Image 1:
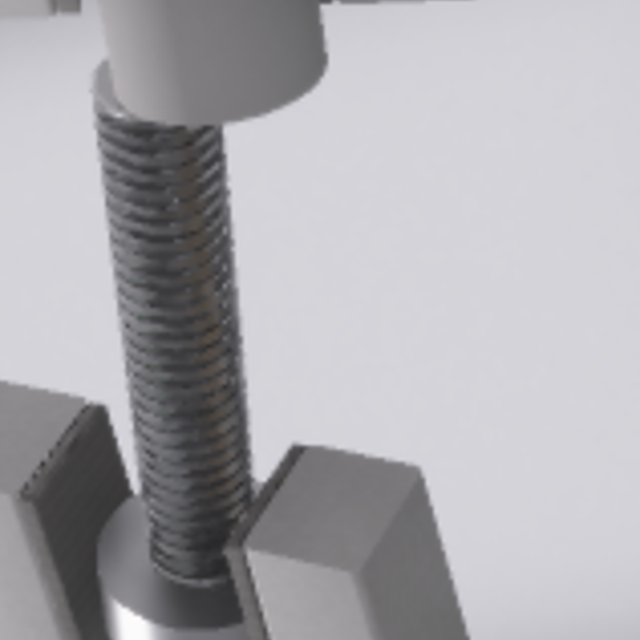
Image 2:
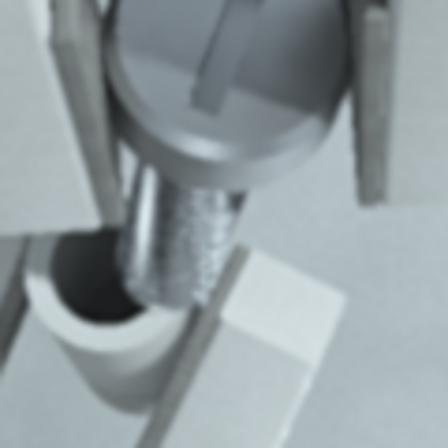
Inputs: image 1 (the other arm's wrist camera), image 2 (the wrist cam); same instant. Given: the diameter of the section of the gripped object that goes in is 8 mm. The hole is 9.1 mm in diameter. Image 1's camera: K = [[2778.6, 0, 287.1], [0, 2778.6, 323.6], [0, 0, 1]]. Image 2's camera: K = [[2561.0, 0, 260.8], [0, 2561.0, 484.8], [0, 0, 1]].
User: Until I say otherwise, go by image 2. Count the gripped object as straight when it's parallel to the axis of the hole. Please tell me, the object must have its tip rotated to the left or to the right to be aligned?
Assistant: To the right.

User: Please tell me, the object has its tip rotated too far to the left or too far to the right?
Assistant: Too far to the left.

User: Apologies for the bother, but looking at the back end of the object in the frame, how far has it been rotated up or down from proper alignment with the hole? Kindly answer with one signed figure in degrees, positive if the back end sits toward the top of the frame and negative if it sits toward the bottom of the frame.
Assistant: +6°

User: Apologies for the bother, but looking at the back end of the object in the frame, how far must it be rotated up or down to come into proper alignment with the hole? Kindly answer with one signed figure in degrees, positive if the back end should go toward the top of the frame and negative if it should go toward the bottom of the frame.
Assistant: -6°

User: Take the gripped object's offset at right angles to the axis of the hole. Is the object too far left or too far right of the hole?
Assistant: right
